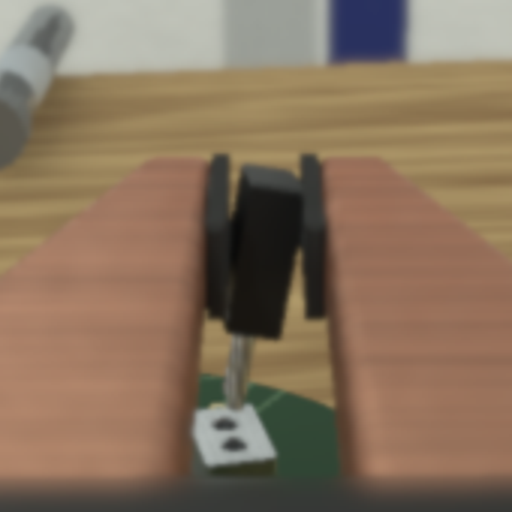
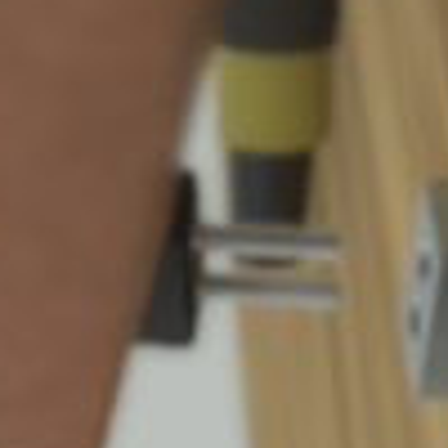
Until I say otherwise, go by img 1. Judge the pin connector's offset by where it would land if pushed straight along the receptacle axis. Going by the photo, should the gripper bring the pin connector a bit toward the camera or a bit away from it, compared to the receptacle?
A bit away from the camera, 1.6 mm.
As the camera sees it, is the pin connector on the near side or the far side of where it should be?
the near side
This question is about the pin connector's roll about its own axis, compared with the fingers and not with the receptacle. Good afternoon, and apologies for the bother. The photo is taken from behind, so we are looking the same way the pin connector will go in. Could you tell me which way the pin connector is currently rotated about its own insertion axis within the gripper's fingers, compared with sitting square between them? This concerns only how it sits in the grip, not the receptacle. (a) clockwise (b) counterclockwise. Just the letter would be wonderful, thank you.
b
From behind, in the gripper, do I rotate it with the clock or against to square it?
with
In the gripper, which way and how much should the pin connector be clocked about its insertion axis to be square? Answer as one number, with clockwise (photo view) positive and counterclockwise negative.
7°
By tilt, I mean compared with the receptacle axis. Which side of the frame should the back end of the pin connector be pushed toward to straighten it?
Left
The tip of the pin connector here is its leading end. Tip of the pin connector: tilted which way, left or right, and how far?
11° to the left
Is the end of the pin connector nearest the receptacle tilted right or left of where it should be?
left
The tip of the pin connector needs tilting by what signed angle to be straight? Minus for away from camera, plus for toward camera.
-8°
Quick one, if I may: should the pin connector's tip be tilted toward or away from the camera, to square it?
Away
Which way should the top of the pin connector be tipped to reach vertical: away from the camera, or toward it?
toward
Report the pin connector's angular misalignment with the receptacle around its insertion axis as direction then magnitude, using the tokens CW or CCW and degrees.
CW 7
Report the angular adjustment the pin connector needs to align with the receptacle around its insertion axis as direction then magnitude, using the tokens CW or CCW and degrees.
CCW 7
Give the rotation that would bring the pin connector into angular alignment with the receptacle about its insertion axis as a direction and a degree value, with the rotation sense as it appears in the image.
anticlockwise 7 deg
